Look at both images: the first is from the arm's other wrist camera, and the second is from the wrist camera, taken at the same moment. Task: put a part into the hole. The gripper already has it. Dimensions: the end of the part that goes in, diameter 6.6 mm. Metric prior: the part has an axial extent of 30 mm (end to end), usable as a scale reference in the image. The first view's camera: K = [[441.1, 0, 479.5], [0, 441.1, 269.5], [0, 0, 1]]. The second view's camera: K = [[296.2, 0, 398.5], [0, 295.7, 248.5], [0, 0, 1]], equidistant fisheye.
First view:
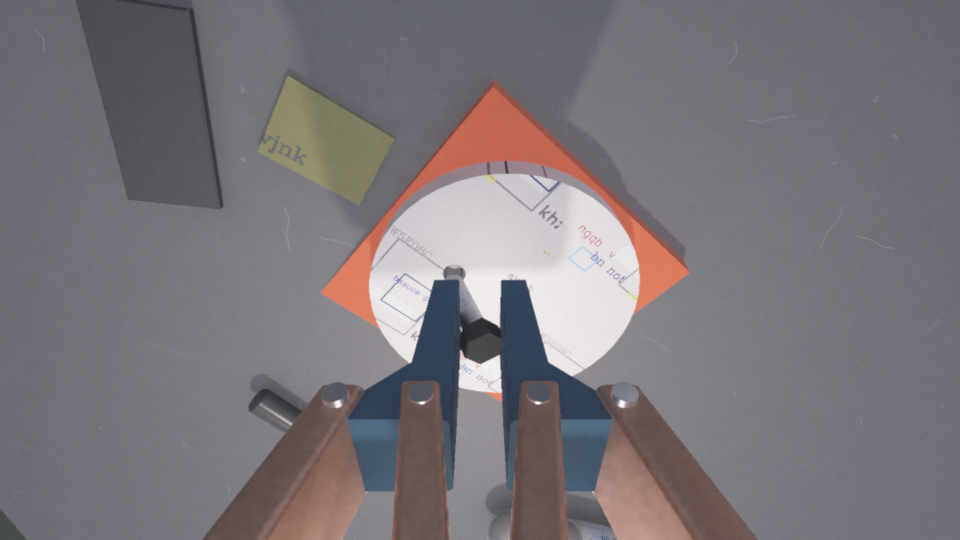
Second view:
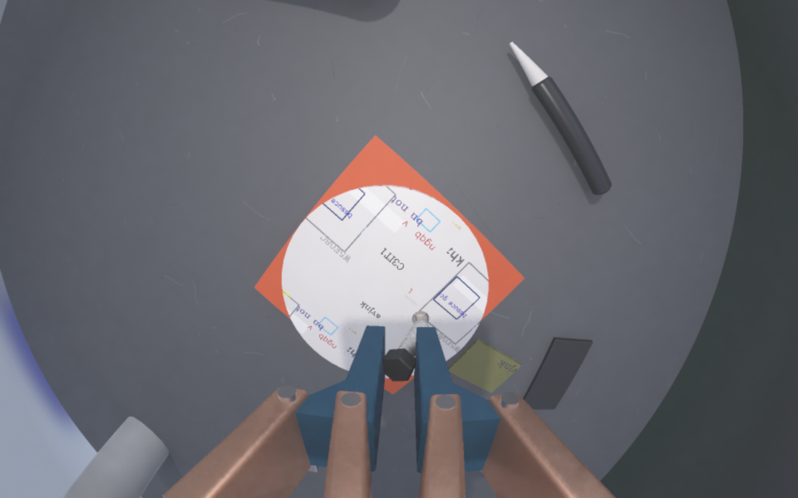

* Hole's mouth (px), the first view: (454, 274)
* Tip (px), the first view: (453, 284)
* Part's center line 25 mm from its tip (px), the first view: (479, 336)
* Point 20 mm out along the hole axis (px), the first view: (450, 314)
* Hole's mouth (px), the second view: (420, 318)
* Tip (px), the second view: (421, 327)
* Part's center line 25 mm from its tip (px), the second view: (400, 362)
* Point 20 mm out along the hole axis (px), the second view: (423, 344)
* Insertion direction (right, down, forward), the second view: [0.02, -0.26, 0.97]
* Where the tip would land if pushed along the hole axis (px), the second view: (420, 319)
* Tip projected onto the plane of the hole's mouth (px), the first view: (454, 272)
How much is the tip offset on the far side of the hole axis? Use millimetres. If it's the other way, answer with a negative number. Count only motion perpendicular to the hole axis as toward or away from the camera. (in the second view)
1
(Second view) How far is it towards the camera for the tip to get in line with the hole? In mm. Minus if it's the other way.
1
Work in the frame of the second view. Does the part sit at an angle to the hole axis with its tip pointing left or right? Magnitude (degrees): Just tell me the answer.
Right, 18 degrees
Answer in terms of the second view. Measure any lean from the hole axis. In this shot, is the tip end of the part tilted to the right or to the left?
It's tilted to the right.
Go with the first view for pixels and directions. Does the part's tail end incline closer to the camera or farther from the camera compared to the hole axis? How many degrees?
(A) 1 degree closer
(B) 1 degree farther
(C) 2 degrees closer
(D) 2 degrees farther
C
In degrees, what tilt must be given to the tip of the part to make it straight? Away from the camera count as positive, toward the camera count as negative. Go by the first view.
-2°
